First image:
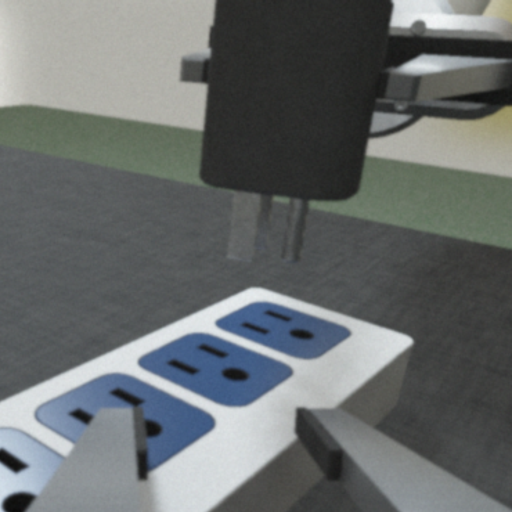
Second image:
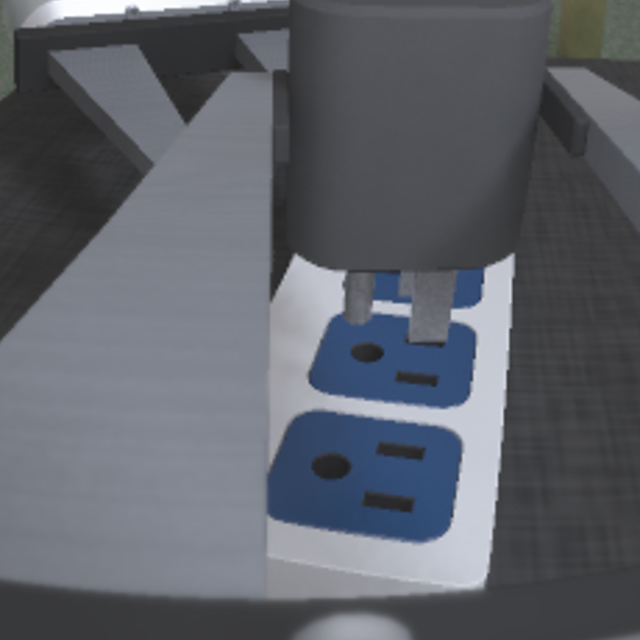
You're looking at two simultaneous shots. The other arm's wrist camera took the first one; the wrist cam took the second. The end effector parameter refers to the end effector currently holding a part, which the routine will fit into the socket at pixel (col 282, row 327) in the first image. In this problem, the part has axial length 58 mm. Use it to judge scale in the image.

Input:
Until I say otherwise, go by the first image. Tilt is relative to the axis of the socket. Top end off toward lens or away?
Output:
away
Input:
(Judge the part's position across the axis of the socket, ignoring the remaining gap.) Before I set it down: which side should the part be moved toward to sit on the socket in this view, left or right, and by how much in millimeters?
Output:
Right, 7.0 millimeters
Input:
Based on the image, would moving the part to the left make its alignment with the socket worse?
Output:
Yes
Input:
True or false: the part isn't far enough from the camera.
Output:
True
